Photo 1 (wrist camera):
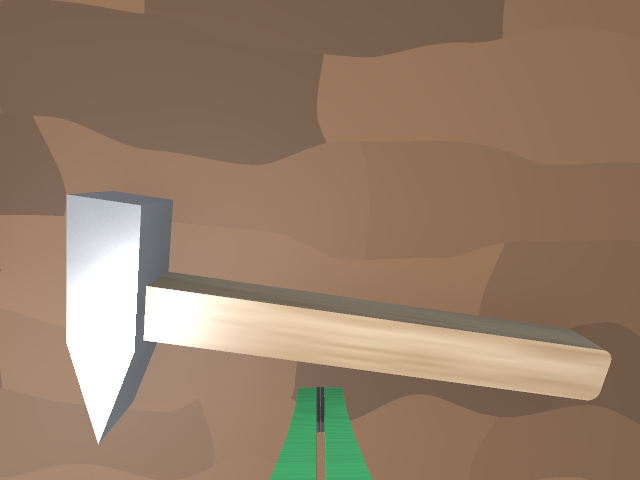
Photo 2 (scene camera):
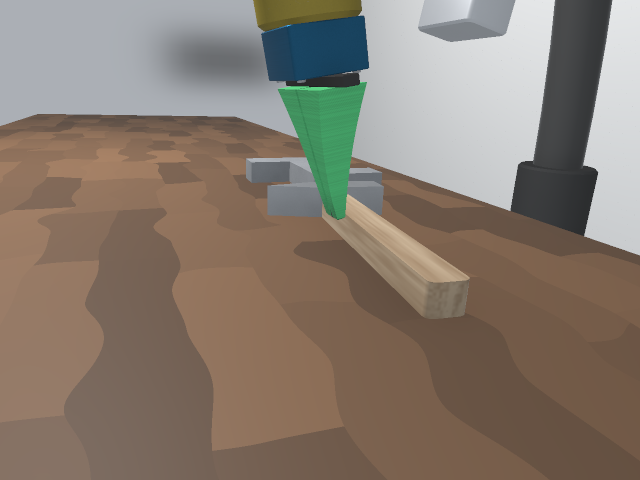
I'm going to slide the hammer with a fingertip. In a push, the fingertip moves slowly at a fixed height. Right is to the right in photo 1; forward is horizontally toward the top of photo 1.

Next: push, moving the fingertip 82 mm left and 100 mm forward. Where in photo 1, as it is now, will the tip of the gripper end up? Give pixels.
(75, 124)

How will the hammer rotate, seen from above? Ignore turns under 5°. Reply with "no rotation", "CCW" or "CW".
CCW

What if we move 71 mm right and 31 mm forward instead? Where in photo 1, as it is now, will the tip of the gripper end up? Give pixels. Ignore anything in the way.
(510, 318)
